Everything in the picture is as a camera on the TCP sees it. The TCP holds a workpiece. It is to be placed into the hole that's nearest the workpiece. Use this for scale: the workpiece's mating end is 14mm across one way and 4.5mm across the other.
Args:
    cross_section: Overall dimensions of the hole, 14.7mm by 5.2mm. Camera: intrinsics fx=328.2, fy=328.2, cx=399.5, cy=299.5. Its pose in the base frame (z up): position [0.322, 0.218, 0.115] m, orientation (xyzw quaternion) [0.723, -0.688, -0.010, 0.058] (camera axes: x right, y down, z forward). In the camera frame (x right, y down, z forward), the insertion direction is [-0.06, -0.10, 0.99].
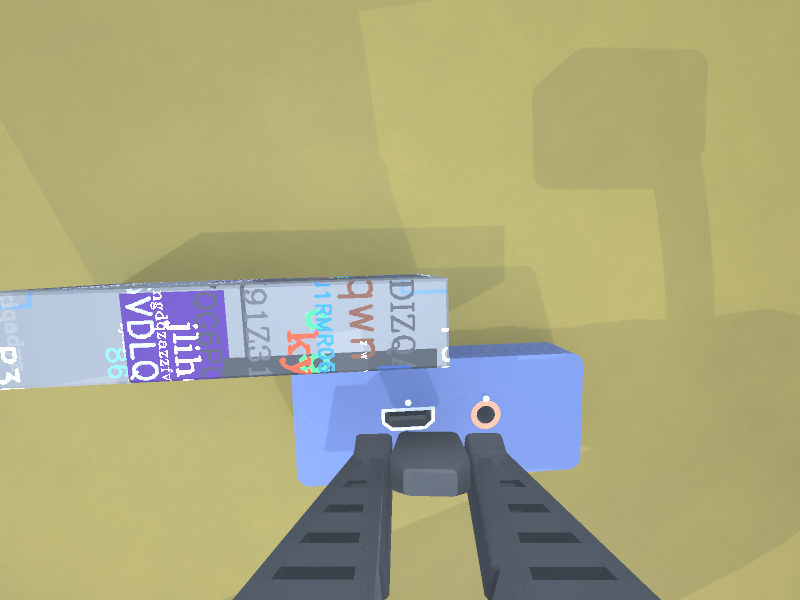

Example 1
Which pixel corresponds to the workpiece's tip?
(428, 439)
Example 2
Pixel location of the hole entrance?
(408, 418)
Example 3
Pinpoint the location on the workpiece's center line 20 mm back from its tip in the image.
(429, 457)
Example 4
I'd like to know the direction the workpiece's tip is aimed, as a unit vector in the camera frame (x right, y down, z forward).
[0.07, 0.19, 0.98]
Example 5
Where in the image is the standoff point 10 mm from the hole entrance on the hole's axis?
(411, 435)
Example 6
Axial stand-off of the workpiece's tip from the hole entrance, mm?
4.0 mm
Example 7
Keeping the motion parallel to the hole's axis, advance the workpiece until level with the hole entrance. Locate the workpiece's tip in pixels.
(426, 432)
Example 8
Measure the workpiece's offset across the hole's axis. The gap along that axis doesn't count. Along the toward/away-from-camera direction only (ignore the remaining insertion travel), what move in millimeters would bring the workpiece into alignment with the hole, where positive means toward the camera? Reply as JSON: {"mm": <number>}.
{"mm": 5.9}
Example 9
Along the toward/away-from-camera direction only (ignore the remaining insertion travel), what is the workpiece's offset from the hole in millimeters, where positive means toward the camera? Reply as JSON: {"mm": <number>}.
{"mm": -5.9}
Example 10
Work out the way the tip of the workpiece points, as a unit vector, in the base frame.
[-0.27, -0.15, -0.95]
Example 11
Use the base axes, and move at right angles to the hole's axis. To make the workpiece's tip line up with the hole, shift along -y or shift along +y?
+y
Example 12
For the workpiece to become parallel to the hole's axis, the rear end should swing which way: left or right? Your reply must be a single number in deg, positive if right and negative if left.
3.8
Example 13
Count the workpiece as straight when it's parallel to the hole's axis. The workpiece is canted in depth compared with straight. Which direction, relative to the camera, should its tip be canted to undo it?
Toward the camera
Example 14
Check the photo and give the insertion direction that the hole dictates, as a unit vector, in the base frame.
[0.00, 0.00, -1.00]
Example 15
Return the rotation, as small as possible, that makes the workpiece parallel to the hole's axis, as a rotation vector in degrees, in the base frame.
[9, -16, 0]
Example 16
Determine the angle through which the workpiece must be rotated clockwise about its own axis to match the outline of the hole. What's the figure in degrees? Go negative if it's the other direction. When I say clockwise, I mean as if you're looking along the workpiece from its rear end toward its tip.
-1.2
